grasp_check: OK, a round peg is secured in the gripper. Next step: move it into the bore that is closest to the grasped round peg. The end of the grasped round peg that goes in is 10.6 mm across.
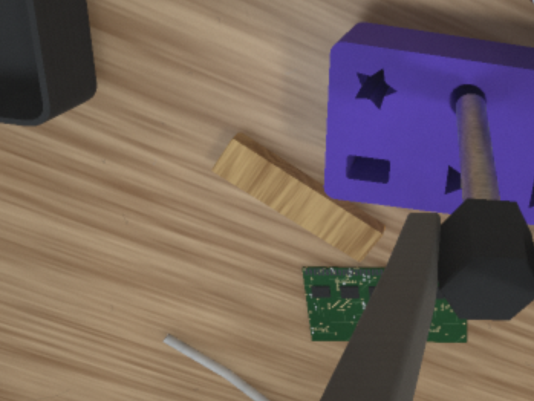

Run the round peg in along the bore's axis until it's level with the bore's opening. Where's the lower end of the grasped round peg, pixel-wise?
[471, 98]

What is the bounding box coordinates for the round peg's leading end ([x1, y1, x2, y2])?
[457, 94, 484, 117]

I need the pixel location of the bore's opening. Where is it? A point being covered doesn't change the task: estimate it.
[467, 101]

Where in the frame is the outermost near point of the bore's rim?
[469, 84]

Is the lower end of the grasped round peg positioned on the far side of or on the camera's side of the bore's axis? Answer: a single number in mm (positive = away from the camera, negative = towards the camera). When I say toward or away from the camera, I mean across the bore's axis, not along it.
-1.4

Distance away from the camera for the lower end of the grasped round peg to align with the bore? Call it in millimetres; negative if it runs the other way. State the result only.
1.4

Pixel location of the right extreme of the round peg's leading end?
[484, 106]

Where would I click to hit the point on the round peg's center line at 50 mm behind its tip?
[481, 200]

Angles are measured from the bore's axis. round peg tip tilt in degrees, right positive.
-6.1

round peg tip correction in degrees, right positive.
6.1

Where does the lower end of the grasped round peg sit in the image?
[470, 106]

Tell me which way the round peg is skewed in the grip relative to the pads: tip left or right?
Left

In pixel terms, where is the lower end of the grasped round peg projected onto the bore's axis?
[466, 109]

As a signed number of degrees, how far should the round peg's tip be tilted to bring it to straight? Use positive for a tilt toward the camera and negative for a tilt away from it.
-12.3°

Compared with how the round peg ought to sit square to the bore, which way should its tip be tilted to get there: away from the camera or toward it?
Away from the camera
